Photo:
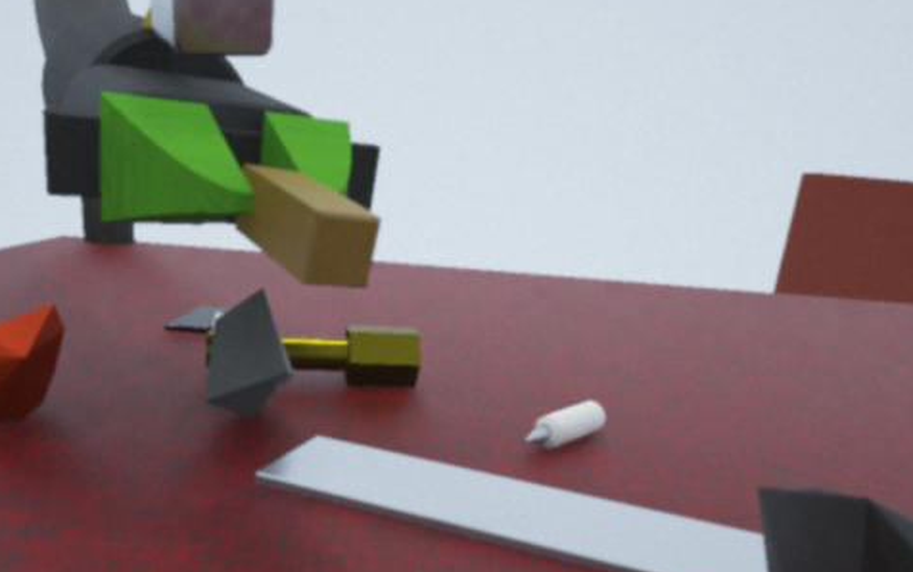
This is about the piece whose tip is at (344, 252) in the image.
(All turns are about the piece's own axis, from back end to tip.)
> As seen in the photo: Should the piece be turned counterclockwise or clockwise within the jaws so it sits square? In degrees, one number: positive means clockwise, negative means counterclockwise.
-3.8
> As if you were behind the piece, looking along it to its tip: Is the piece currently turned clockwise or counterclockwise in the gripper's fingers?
counterclockwise
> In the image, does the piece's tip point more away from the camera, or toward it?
toward
